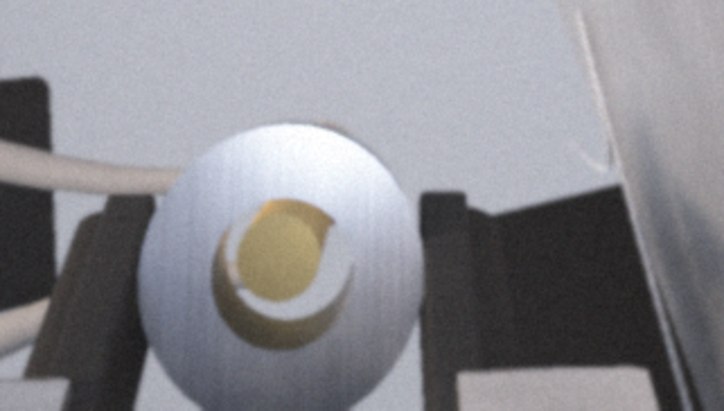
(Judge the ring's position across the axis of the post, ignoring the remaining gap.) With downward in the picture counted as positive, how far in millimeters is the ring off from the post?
-1.2 mm
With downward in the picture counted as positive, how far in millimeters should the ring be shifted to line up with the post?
+1.2 mm
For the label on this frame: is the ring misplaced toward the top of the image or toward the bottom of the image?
Top
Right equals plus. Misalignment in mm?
1.6 mm
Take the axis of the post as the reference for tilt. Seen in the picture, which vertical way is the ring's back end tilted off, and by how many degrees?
Up, 2.3°
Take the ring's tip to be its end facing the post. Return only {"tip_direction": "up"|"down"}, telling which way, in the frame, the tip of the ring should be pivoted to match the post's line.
{"tip_direction": "up"}
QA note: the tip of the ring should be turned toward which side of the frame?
Right
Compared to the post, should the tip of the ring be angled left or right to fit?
Right.
